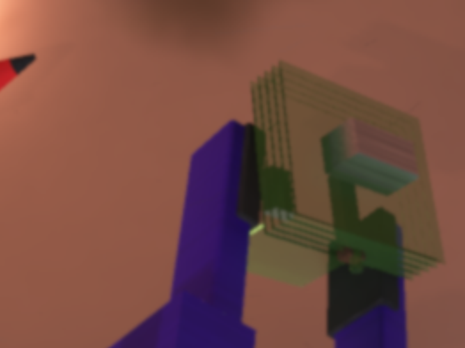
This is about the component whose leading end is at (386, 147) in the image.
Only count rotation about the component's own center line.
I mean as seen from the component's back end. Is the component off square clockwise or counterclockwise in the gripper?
Clockwise
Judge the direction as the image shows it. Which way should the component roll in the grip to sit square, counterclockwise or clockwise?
Clockwise
